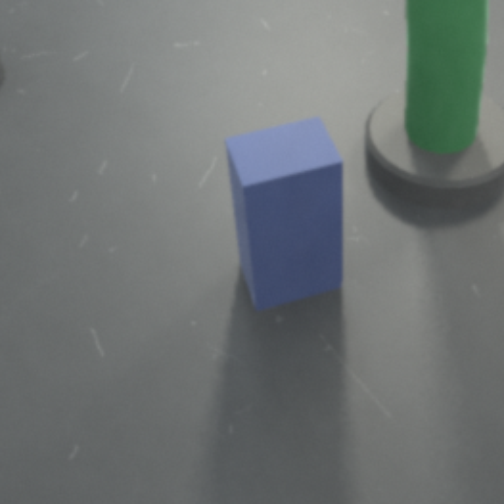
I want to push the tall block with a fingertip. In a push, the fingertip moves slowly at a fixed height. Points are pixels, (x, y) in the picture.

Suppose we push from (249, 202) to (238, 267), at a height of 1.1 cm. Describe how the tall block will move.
It slides, and turns counterclockwise by about 15° (seen from above).
